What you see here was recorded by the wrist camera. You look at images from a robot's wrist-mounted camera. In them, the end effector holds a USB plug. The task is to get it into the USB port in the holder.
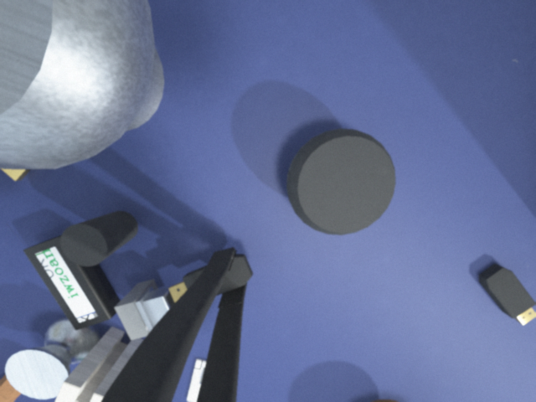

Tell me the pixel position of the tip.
[173, 295]
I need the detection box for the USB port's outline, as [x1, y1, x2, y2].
[166, 292, 176, 313]
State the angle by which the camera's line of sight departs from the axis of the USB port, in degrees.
60°
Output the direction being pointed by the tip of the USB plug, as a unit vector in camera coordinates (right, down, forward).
[-0.92, 0.39, 0.08]
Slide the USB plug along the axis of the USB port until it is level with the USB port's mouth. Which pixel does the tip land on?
[168, 296]
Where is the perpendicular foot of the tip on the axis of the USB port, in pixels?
[176, 301]
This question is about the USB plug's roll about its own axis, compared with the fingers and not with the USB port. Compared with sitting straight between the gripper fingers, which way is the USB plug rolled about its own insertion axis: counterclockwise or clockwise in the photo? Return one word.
clockwise
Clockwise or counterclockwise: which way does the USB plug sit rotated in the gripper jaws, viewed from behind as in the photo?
Clockwise
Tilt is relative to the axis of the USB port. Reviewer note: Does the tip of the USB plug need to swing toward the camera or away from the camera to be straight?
The tip needs to swing 4° toward the camera.
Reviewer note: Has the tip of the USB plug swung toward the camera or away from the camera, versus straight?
The tip has swung 4° away from the camera.
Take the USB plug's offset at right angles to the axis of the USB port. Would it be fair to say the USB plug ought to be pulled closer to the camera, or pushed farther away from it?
pushed
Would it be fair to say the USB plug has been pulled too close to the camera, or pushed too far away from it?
pulled
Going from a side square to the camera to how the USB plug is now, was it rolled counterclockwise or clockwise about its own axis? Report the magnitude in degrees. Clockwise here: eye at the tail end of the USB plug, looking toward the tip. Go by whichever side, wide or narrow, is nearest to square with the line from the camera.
counterclockwise, 14°
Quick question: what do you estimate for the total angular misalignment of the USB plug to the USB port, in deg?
7°
